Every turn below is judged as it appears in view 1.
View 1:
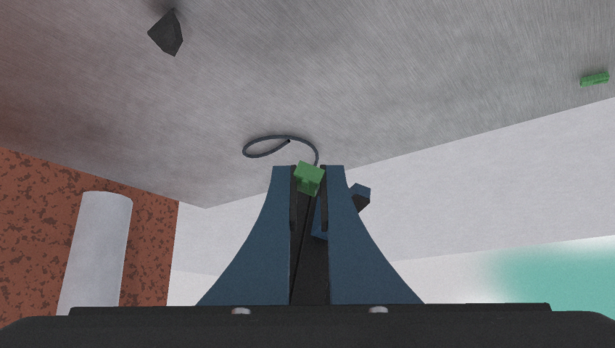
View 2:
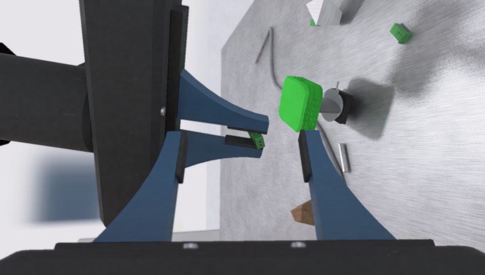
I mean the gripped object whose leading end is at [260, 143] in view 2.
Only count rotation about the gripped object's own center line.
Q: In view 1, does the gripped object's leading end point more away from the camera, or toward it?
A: away

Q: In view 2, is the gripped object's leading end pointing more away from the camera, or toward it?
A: toward

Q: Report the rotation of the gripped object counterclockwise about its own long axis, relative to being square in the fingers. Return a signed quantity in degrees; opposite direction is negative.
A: -24
